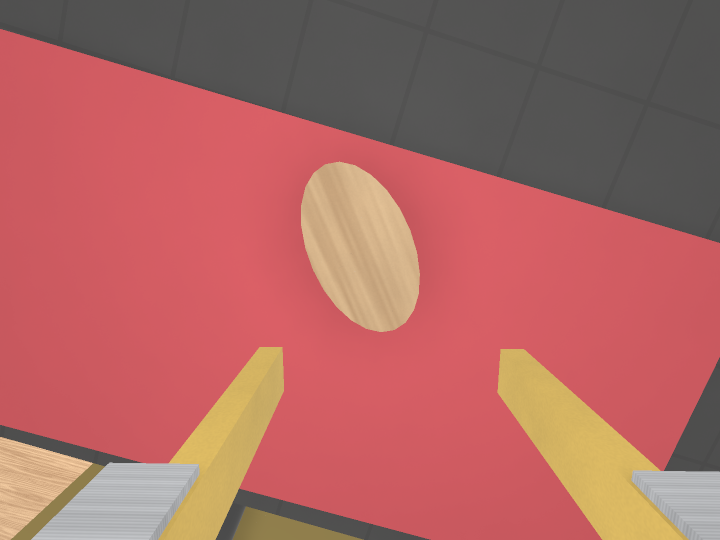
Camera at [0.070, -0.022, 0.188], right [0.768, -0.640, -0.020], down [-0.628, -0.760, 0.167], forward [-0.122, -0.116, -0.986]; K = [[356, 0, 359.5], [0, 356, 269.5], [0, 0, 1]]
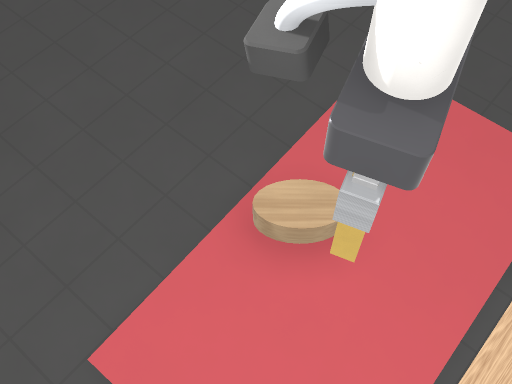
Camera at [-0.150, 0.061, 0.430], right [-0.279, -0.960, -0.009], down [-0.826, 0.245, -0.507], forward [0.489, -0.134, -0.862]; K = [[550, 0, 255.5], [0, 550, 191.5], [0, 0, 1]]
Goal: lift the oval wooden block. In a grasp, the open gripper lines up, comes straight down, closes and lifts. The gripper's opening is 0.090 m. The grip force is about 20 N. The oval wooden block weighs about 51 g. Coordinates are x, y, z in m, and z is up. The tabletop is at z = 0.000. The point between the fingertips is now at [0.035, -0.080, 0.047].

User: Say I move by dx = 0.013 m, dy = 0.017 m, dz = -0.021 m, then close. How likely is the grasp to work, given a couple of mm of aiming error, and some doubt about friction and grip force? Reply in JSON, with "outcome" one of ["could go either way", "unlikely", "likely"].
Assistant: {"outcome": "could go either way"}

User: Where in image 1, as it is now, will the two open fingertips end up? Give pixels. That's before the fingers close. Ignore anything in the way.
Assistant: [289, 305] and [482, 306]

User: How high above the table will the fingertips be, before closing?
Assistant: 0.026 m
